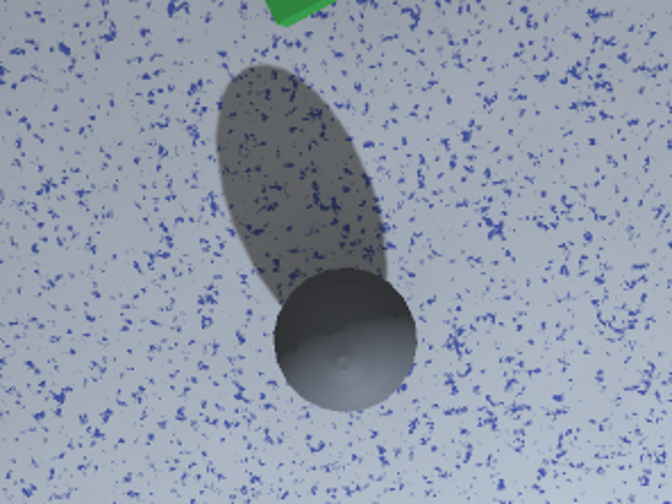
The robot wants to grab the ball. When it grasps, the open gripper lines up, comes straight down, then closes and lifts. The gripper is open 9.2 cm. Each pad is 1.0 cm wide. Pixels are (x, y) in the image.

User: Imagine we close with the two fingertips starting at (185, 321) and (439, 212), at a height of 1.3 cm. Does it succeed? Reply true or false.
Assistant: false
